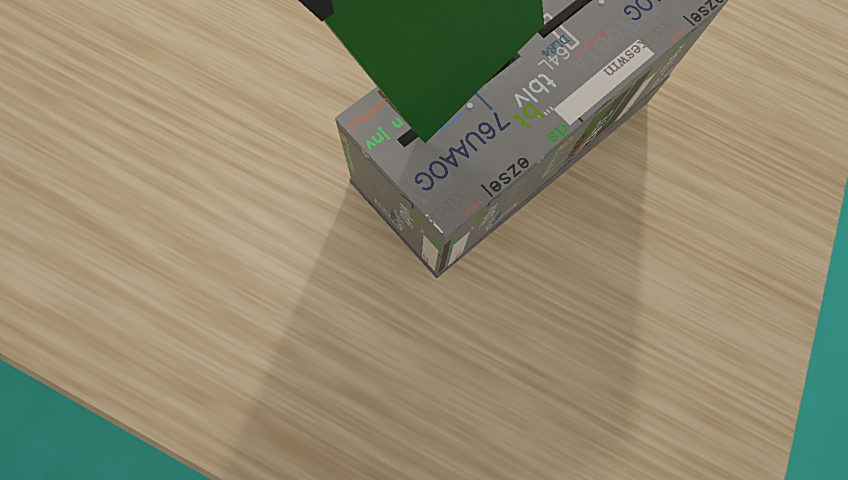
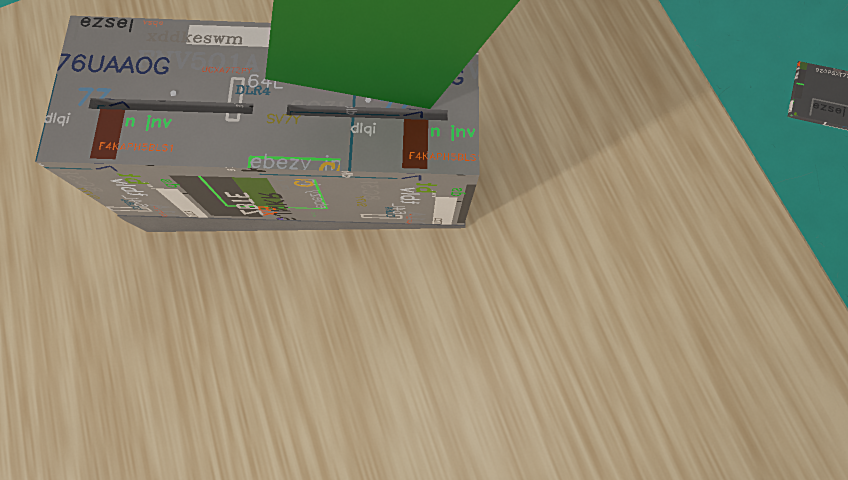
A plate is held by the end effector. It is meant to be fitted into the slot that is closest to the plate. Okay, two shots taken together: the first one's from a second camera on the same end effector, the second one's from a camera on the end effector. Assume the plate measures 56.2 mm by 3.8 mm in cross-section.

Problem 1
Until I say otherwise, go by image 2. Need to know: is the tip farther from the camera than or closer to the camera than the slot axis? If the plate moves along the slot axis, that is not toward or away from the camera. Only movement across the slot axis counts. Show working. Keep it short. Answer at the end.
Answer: Image 2: tip at [351, 89], slot at [367, 112]
Image 1: tip at [480, 81], slot at [460, 96]
Let g be the gap along the axis, d the offset away from image 2's camera, and s the offset to the right in image 2
s ≈ -4.1 mm
In image 2 it looks 8.0 mm out along the axis: 0.5 g + 0.87 d + 0.02 s = 8.0
In image 1 it looks 5.8 mm out along the axis: 0.52 g - 0.4 d - 0.76 s = 5.8
Solving: g = 8.5 mm, d = 4.4 mm
Answer: farther
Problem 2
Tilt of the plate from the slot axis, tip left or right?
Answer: left
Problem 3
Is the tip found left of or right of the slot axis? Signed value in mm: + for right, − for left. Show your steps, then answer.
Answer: Tip at [351, 89], slot at [367, 112]
Gap along the axis ≈ 8.6 mm
Pushed straight in, it lands at [354, 103]
Its miss has a component of 11.8 px left
Scale that way ≈ 2.85 px/mm
Offset = 11.8 / 2.85 = 4.1 mm
Answer: -4.1
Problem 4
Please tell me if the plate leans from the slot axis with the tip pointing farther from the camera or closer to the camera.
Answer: farther
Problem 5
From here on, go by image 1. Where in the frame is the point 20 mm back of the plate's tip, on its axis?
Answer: [469, 54]
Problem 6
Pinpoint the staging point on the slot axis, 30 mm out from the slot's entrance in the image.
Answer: [469, 44]
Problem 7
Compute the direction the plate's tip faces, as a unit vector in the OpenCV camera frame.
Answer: [0.25, 0.15, 0.96]
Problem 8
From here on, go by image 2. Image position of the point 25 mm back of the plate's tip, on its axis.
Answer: [368, 53]
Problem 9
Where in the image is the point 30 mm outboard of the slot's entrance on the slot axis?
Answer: [360, 61]
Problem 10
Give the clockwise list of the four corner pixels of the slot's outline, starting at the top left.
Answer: [287, 104], [448, 109], [447, 120], [286, 115]
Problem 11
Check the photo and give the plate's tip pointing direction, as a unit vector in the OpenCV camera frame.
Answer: [-0.32, 0.17, 0.93]
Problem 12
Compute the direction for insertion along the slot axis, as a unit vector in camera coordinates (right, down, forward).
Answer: [-0.03, 0.28, 0.96]
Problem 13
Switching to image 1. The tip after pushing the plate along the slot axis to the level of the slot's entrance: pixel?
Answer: [477, 95]
